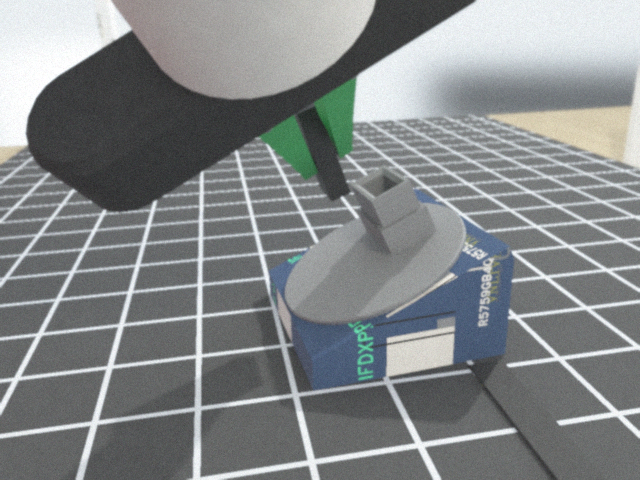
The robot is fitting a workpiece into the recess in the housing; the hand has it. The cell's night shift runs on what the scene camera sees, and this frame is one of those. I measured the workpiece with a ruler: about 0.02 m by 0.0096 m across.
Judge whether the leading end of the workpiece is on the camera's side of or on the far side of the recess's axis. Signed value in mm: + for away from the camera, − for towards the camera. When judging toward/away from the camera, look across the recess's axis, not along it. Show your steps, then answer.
Leading end at (335, 191), recess at (378, 182)
Gap along the axis ≈ 1.9 mm
Pushed straight in, it lands at (337, 194)
Its miss has a component of 6.3 px away from the camera
Scale that way ≈ 0.83 px/mm
Offset = 6.3 / 0.83 = 7.6 mm
Answer: 7.6
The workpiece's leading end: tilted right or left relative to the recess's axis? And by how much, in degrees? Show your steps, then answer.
Leading end at (335, 191)
30 mm back along its center line: (312, 131)
If it were straight, that would be at (307, 133)
The difference has a component of 4.9 px right
At about 2.29 px/mm, that's 4.9 / 2.29 = 2.1 mm
Its tail end leans asin(2.1 / 30) = 4° that way, so its leading end points left
Answer: left, 4 deg
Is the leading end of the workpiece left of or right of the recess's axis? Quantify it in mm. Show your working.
Leading end at (335, 191), recess at (378, 182)
Gap along the axis ≈ 1.9 mm
Pushed straight in, it lands at (337, 194)
Its miss has a component of 42.4 px left
Scale that way ≈ 2.22 px/mm
Offset = 42.4 / 2.22 = 19.1 mm
Answer: left, 19.1 mm
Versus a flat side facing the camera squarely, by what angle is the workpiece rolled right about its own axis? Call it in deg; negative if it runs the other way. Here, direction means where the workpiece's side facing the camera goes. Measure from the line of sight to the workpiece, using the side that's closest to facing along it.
8
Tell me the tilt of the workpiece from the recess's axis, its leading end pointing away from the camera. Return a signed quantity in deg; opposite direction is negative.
-1
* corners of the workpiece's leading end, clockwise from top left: (321, 189), (339, 181), (351, 192), (331, 201)
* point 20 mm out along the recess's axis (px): (360, 142)
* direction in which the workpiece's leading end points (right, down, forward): [0.35, 0.84, 0.42]
